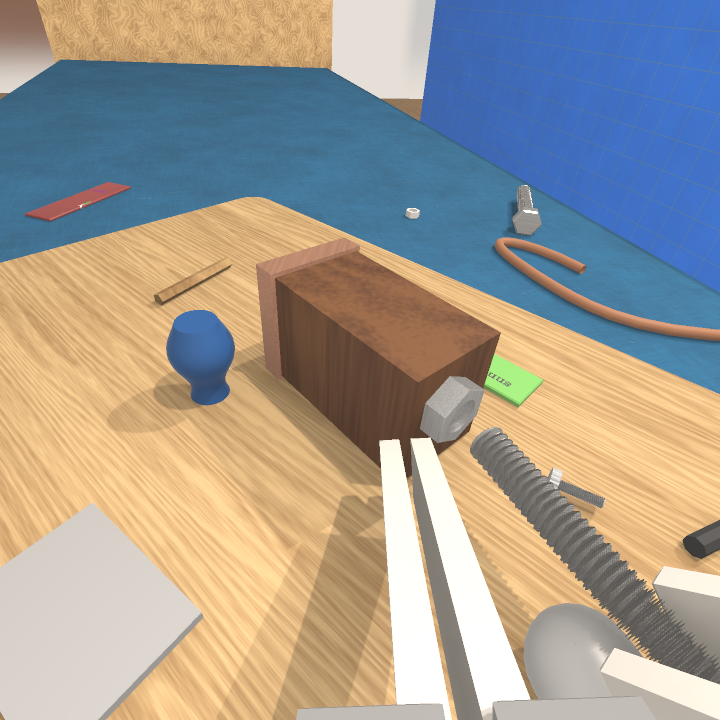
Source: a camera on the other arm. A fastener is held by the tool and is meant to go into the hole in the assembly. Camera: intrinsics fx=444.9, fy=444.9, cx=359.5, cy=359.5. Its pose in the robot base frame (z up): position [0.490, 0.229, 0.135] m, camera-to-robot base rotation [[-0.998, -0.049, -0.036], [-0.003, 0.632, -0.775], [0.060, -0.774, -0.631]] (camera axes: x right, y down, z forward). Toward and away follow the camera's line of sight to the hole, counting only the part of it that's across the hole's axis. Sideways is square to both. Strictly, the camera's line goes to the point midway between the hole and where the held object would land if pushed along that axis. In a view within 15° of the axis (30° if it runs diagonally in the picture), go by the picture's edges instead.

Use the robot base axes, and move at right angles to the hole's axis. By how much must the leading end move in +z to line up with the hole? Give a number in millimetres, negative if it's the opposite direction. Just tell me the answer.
-0.8
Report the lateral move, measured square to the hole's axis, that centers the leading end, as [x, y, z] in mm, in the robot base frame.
[-2.4, -2.1, -0.8]
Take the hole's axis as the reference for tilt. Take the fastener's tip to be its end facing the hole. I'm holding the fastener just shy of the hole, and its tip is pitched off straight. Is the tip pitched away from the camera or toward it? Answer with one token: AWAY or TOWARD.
AWAY
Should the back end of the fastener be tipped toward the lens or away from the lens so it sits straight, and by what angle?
Away from the lens, 11°
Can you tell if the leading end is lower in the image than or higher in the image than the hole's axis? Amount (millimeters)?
1.8 mm lower
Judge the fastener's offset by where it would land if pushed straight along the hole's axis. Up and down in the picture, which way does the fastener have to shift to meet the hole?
Up
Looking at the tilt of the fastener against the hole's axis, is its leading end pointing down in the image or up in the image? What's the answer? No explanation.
up
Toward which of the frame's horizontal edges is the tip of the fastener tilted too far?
Toward the top edge
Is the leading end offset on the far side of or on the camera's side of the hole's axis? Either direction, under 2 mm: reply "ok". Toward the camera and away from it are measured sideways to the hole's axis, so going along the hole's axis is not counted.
camera's side
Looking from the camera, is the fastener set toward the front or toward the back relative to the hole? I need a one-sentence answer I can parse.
It is set toward the front.
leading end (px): [484, 440]
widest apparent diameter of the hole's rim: 40 px
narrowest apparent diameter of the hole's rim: 14 px
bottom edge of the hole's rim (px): [450, 432]
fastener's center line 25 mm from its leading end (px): [545, 507]
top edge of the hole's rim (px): [474, 400]
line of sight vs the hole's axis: 71°
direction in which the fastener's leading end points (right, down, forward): [-0.44, -0.58, 0.69]
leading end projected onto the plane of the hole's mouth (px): [456, 419]
